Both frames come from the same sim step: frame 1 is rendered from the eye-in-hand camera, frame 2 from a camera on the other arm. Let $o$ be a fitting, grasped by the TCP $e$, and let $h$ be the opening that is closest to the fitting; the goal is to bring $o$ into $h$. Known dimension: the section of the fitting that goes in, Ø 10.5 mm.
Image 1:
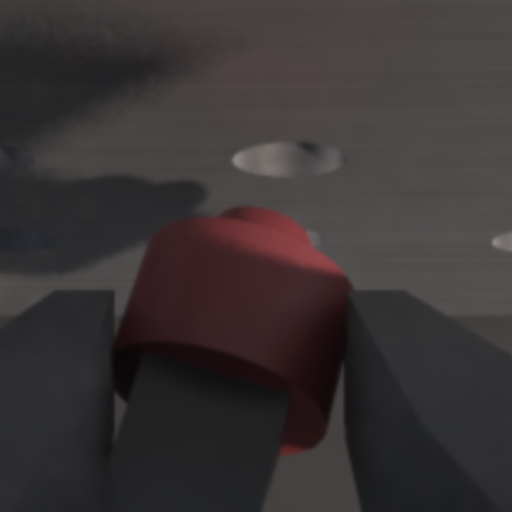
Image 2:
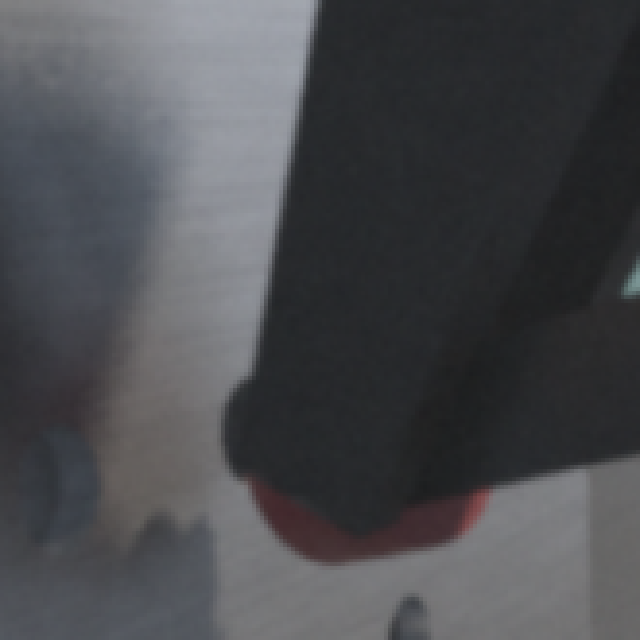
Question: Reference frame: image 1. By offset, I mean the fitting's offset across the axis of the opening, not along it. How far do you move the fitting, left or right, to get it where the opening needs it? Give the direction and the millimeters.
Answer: 2.9 mm right
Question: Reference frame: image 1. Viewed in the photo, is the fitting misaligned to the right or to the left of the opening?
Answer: Left
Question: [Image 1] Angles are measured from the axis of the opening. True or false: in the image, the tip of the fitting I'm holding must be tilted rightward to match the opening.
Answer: False
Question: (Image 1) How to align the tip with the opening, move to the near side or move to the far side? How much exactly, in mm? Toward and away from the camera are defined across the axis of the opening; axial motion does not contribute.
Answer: near side, 3.3 mm
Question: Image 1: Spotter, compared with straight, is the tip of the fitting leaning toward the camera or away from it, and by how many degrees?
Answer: Away from the camera, 16°
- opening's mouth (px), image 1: [290, 160]
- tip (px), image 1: [263, 233]
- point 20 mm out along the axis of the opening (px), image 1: [294, 357]
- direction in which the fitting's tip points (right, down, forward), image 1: [0.27, -0.72, 0.64]
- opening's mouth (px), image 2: [252, 432]
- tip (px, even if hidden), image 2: [294, 469]
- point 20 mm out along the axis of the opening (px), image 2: [415, 435]
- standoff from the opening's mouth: 6.8 mm
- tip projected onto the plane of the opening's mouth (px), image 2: [240, 467]
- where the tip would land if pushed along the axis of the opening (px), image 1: [262, 169]
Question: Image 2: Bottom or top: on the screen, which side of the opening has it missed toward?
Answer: bottom
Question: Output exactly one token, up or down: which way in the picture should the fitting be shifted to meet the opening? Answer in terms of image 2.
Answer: up
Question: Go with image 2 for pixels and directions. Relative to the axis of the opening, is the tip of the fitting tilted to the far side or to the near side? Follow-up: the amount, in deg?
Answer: far side, 19 degrees
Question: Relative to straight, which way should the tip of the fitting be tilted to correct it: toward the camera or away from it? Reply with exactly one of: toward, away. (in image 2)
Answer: toward
